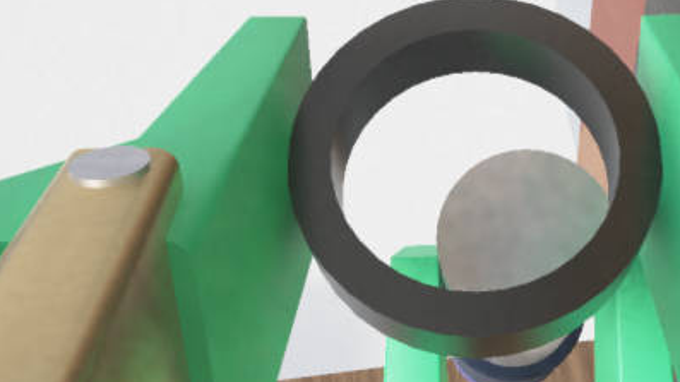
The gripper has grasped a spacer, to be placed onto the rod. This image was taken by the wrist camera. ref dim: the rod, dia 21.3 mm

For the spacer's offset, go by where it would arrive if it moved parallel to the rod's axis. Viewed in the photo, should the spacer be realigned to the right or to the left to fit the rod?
Right
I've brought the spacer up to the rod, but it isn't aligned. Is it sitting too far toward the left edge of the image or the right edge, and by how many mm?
The left edge, 5.9 mm
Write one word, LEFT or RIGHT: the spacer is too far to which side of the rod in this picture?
LEFT
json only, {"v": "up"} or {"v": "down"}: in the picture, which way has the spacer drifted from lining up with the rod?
{"v": "up"}
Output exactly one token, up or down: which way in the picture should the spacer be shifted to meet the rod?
down
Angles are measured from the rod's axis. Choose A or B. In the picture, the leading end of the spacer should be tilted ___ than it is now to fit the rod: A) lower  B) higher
B
